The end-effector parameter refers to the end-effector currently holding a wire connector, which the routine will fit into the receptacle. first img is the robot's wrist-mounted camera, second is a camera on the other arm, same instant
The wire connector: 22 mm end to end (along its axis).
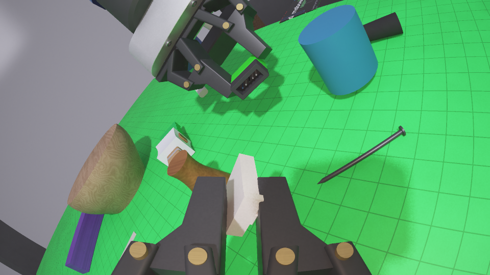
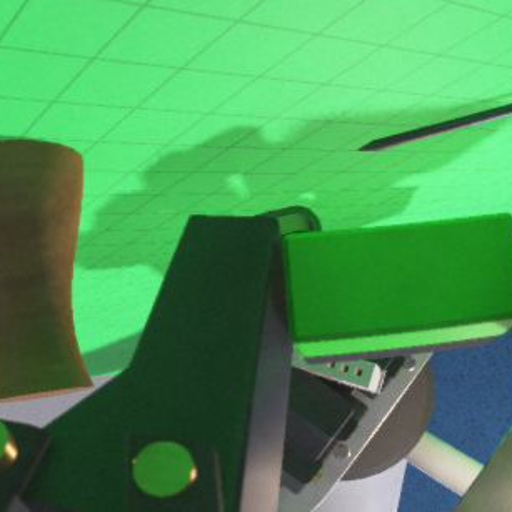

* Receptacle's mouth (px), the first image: (249, 82)
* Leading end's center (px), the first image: (238, 172)
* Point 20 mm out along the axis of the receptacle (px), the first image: (250, 97)
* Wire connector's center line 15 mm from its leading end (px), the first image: (241, 201)
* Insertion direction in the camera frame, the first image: [-0.02, -0.59, 0.81]
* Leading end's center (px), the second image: (331, 363)
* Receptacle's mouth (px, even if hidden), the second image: (393, 313)
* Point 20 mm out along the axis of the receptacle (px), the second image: (387, 333)
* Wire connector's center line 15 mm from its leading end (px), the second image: (339, 369)
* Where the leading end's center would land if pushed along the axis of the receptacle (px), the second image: (316, 316)
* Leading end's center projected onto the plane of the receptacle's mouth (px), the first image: (239, 93)
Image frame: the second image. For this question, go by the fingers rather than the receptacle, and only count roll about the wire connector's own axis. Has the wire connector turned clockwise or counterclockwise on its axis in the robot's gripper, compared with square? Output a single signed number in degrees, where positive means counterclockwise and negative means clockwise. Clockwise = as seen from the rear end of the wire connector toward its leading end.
-18.7
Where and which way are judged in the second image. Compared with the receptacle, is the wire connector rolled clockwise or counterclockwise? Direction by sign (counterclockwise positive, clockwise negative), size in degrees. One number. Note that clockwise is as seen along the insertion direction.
23.4
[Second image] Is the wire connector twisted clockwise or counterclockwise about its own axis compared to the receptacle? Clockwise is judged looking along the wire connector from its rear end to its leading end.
Counterclockwise
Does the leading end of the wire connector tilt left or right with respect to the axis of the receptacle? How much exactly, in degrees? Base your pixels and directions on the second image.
5.8 deg left
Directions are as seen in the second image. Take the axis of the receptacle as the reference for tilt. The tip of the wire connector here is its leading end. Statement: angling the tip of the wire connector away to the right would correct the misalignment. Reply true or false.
true
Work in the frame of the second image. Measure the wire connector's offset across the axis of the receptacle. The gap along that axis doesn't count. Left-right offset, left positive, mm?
9.8 mm
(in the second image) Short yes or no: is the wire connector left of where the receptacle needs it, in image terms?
Yes
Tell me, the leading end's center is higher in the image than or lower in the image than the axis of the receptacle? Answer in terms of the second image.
Lower
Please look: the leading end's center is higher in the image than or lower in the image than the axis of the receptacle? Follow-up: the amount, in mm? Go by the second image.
0.6 mm lower
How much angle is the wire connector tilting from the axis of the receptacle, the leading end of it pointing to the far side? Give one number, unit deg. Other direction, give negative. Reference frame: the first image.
4.2
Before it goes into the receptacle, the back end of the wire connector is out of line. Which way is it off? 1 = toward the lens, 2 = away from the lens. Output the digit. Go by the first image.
1
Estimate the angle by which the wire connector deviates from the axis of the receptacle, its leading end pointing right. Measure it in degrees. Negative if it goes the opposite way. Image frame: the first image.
-4.1
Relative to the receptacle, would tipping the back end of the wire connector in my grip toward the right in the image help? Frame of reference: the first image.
No
